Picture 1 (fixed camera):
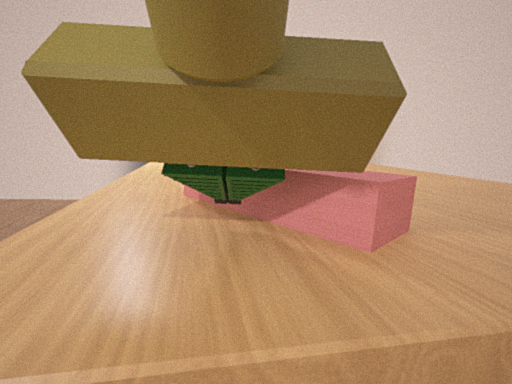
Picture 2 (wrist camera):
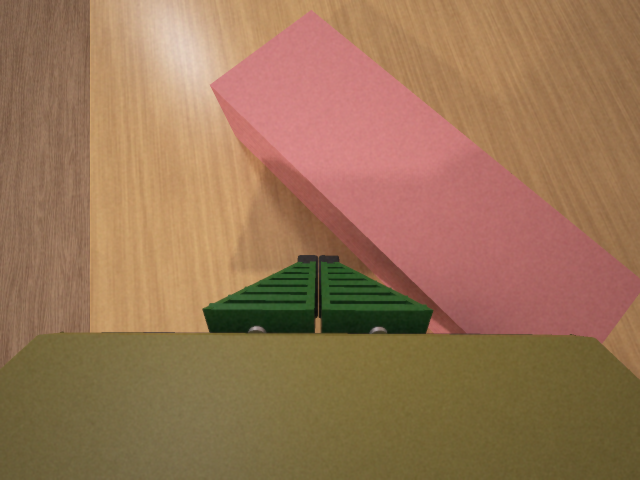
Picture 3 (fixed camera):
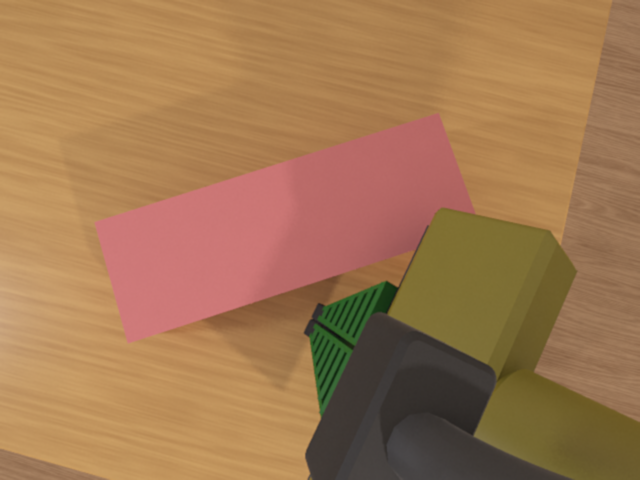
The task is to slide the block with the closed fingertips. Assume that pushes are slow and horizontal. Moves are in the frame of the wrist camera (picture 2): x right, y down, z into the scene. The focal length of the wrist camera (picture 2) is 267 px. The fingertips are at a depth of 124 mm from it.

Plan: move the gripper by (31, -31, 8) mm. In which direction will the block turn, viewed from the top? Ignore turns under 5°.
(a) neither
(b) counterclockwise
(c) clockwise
a
